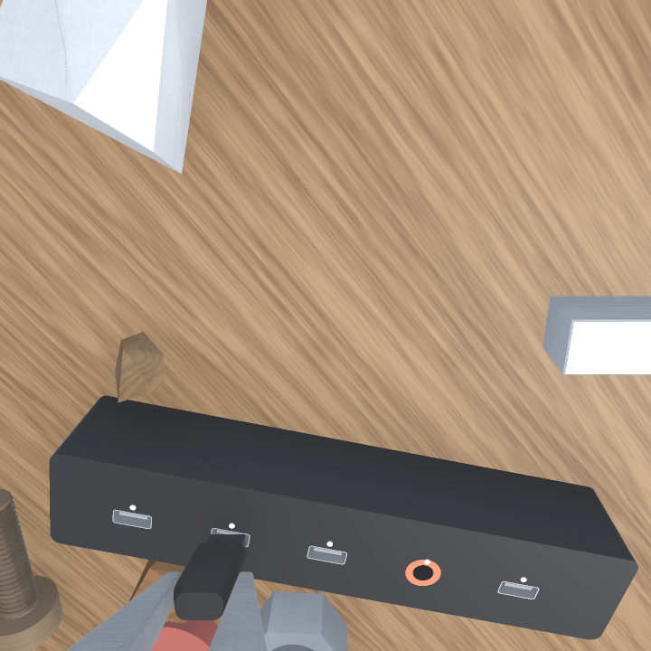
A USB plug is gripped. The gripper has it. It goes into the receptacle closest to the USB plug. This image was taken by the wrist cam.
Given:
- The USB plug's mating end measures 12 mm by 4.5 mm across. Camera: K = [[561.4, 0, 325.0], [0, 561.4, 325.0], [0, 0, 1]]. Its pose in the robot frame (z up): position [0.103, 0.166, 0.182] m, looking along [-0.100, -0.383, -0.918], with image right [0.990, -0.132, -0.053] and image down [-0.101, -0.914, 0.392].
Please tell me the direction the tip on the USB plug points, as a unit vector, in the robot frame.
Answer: [-0.09, -0.36, -0.93]
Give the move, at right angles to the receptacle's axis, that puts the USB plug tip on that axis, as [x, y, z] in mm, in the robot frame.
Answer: [0.6, 0.3, 0.0]
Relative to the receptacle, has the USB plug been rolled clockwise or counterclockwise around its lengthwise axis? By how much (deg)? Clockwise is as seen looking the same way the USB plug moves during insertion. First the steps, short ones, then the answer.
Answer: Across its tip, its midline runs from (210, 540) to (245, 540)
Matched to the receptacle, that would run from (210, 537) to (245, 544)
So it's rolled about 11° counterclockwise
Final answer: 11° counterclockwise
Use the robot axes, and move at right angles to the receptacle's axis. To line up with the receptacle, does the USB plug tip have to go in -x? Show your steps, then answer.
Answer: Move right ≈ 0.4 mm, along [0.92, -0.40, 0.00]
Move away from the camera ≈ -0.5 mm, along [-0.40, -0.92, 0.00]
x: 0.4 × 0.92 + -0.5 × -0.4 = 0.6 mm
Final answer: No
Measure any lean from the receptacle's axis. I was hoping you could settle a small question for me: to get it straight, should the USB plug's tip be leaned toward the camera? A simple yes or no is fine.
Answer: Yes
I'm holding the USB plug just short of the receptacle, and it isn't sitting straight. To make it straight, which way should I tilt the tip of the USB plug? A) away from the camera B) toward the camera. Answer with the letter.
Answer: B
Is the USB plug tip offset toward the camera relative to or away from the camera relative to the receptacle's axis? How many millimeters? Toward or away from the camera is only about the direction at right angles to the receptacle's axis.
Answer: 0.5 mm away
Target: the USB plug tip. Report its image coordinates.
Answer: (227, 540)
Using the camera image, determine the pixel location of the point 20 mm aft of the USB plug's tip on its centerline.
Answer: (216, 567)
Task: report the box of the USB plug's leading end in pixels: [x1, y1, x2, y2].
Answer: [209, 534, 245, 547]
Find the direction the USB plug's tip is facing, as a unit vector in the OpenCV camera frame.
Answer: [0.00, -0.02, 1.00]
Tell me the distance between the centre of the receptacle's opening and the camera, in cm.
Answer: 20.6 cm
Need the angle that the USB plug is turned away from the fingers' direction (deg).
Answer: 1
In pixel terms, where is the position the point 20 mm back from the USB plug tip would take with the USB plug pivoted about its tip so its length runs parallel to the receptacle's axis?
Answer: (213, 589)
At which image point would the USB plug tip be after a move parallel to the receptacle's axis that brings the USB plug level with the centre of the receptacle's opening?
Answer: (228, 538)
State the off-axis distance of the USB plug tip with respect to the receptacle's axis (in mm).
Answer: 0.7
